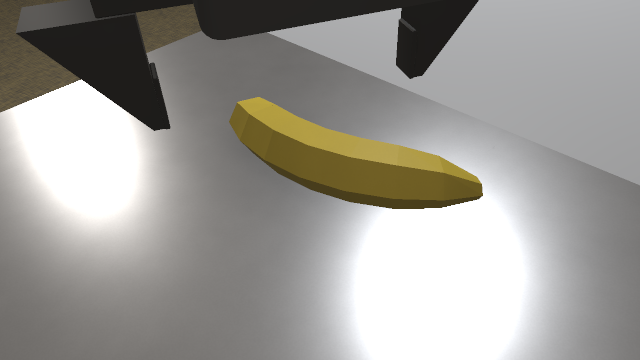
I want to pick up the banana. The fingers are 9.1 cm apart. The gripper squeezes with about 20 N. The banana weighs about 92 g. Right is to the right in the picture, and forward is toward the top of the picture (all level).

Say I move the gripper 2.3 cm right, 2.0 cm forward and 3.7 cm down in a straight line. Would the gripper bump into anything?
No
